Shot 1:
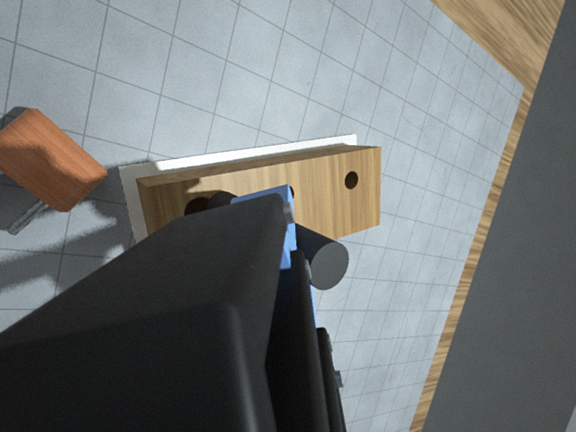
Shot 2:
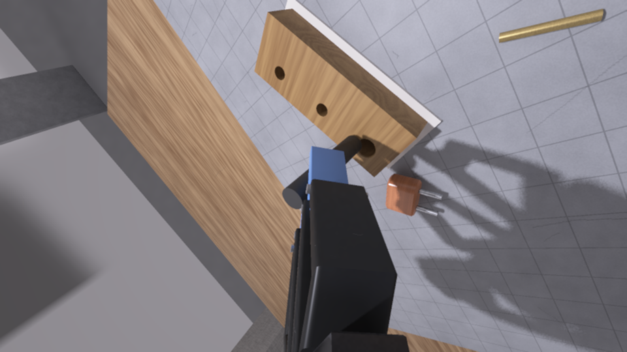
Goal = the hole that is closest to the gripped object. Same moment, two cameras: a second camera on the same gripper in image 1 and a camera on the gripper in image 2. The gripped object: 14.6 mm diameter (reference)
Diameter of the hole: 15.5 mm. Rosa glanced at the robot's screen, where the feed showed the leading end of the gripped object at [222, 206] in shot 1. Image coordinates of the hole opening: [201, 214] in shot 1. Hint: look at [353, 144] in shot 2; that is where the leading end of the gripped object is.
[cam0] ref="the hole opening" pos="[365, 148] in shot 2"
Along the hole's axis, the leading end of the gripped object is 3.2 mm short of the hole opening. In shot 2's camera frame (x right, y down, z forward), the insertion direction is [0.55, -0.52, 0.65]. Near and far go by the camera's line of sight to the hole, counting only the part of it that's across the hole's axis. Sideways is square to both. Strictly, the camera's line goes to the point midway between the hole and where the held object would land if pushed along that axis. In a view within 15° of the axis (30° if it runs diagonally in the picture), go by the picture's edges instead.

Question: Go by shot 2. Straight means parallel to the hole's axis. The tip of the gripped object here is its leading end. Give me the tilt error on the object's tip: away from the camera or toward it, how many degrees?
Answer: Away from the camera, 2.0°

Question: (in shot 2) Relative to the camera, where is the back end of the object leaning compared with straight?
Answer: Toward the camera

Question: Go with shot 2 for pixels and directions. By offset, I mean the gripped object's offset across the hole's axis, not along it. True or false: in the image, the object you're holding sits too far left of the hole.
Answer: True

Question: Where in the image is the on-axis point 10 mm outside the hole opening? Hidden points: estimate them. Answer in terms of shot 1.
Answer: [208, 218]

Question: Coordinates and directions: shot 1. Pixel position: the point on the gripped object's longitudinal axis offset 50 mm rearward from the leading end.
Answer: [279, 238]

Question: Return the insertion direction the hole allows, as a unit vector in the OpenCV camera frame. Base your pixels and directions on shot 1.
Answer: [-0.52, -0.24, 0.82]

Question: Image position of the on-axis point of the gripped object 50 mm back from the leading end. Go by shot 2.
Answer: [317, 175]

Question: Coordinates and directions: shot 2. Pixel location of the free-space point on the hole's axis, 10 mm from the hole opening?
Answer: [360, 154]

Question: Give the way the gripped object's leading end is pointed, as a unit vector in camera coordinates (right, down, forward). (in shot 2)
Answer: [0.55, -0.49, 0.67]

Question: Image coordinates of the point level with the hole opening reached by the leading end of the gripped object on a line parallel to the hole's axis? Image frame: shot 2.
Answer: [355, 142]

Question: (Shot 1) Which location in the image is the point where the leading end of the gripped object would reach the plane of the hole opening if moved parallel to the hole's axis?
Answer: [219, 205]

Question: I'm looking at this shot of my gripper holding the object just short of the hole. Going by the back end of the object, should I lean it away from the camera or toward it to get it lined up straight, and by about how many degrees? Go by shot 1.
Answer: Toward the camera, 2.1°

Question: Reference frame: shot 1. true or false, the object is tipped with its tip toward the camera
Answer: true

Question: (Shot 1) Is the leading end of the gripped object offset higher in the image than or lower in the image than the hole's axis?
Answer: Higher
